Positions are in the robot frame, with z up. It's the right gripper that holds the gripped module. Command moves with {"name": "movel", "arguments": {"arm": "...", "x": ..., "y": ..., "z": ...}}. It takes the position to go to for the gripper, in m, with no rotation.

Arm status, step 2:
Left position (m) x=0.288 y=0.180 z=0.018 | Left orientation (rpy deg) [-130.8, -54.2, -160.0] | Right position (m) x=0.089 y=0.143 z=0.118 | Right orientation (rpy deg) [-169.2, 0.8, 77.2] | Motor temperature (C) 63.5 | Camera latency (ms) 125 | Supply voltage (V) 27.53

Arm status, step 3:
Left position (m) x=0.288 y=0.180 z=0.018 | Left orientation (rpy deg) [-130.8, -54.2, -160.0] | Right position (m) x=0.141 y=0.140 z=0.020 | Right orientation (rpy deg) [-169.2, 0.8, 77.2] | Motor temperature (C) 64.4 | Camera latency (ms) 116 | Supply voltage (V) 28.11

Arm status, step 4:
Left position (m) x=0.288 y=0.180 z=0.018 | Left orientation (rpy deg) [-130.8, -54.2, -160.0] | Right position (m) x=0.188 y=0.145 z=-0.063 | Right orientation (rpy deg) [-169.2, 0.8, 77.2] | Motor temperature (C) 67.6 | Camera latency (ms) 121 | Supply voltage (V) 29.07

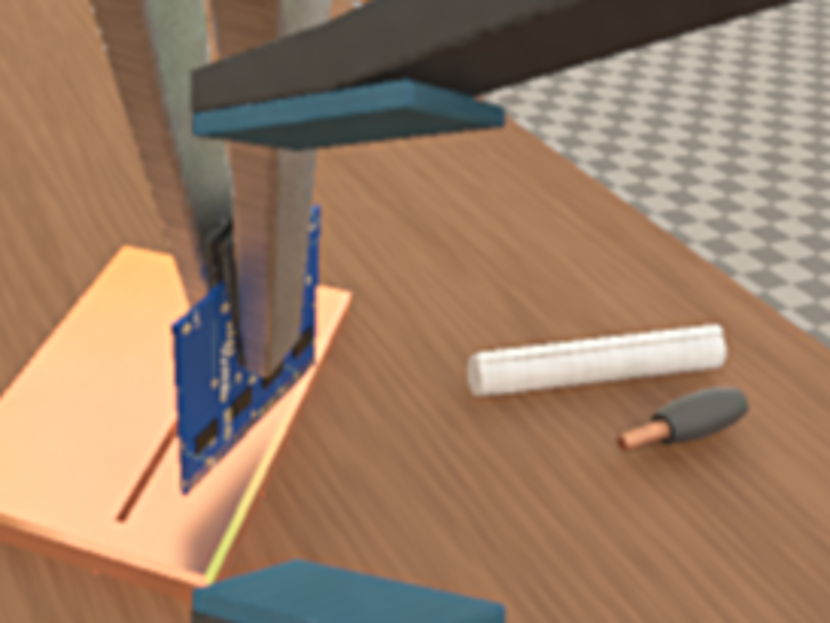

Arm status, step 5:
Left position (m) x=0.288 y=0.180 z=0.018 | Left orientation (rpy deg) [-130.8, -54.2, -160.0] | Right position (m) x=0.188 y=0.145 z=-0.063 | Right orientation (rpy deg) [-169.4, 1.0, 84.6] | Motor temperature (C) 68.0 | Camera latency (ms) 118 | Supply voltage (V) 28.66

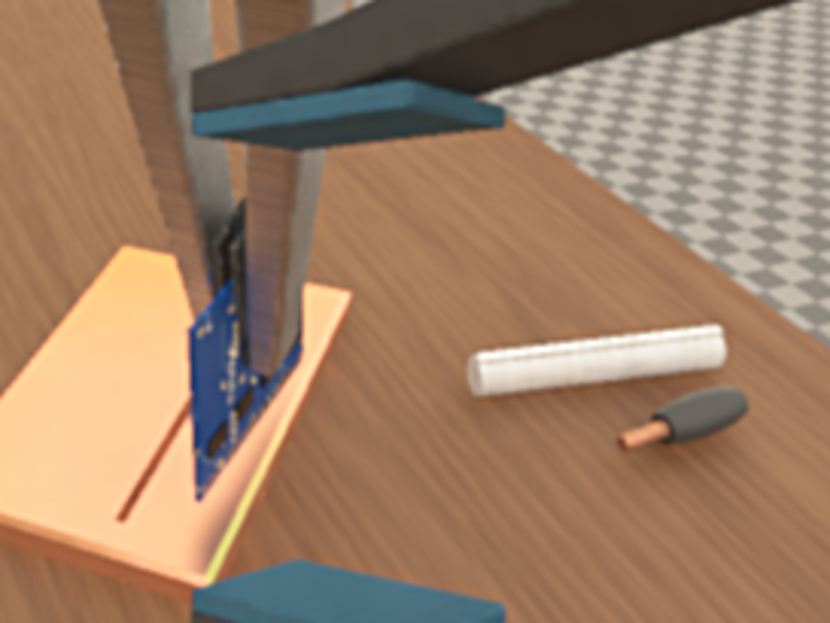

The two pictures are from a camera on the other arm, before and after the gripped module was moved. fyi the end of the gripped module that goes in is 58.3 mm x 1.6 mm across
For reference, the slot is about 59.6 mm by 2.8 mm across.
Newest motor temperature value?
68.0 C

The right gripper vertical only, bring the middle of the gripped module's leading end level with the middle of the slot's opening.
{"name": "movel", "arguments": {"arm": "right", "x": 0.188, "y": 0.145, "z": -0.069}}

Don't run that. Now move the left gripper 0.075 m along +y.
{"name": "movel", "arguments": {"arm": "left", "x": 0.288, "y": 0.255, "z": 0.018}}
